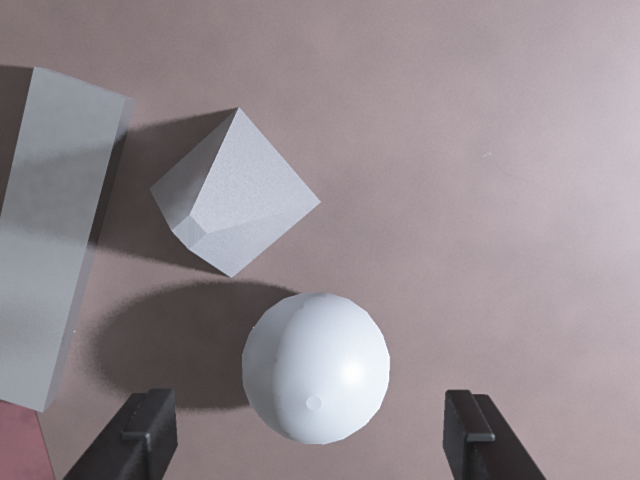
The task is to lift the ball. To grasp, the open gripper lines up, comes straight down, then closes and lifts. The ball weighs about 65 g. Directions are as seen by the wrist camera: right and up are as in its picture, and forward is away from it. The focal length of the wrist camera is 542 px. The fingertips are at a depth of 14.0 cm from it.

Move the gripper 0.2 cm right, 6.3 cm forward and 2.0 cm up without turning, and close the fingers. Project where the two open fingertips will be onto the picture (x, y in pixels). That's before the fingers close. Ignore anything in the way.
(226, 310) and (410, 311)

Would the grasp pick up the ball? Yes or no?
No
